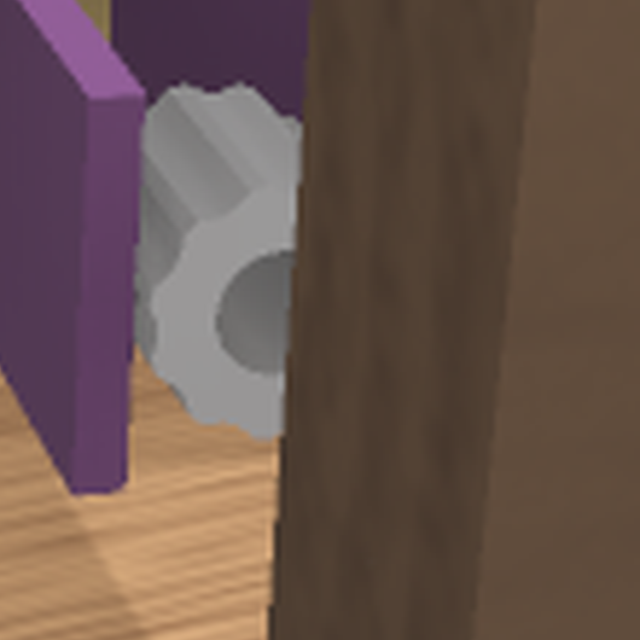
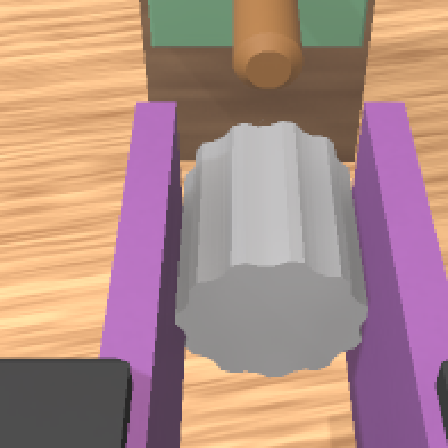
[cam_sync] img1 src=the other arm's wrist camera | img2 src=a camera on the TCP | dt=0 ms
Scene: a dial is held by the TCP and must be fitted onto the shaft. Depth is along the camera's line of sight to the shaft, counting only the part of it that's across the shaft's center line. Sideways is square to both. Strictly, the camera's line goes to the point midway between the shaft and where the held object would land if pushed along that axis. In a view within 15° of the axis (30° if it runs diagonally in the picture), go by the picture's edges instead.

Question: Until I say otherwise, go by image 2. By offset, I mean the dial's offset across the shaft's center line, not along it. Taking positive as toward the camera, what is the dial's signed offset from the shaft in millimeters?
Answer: -4 mm
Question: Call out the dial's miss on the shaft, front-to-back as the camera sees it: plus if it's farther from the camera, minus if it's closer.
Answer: +4 mm
